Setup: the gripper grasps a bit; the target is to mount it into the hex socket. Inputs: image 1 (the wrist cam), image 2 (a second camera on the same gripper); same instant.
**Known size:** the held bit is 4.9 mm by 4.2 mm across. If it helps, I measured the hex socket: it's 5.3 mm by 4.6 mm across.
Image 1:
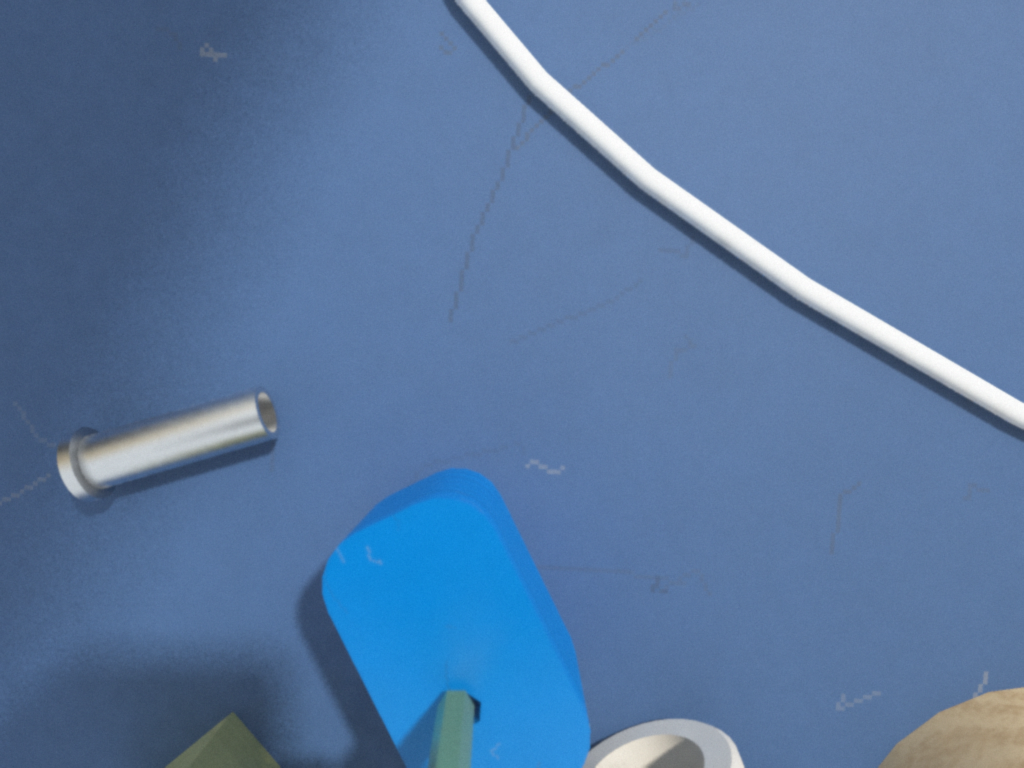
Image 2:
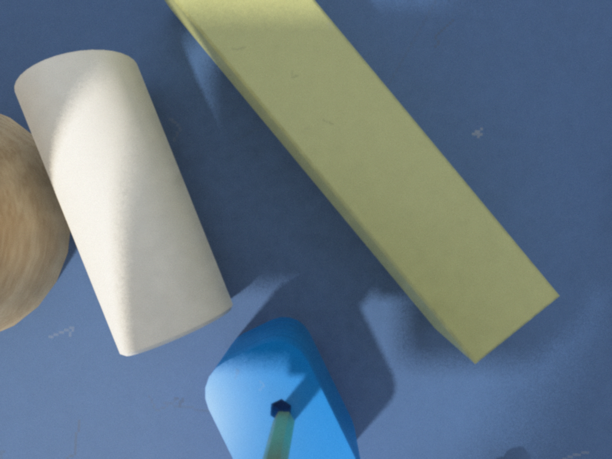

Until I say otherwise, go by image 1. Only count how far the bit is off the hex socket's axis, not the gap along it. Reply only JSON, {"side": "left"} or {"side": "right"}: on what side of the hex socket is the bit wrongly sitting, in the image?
{"side": "left"}
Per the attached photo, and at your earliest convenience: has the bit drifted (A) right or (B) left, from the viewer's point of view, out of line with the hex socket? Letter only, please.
B
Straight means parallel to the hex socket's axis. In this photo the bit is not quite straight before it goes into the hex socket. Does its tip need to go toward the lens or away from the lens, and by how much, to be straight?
Toward the lens, 2°
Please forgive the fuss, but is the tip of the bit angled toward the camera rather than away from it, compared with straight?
No
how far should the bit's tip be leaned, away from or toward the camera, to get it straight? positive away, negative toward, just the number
-2°
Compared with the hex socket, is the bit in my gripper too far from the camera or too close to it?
It's too close to the camera.
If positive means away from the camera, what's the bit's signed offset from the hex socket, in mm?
-1 mm
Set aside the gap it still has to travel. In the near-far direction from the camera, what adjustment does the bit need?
Move it farther from the camera.
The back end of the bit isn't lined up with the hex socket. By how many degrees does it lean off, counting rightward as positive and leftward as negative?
+2°
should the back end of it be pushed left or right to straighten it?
left
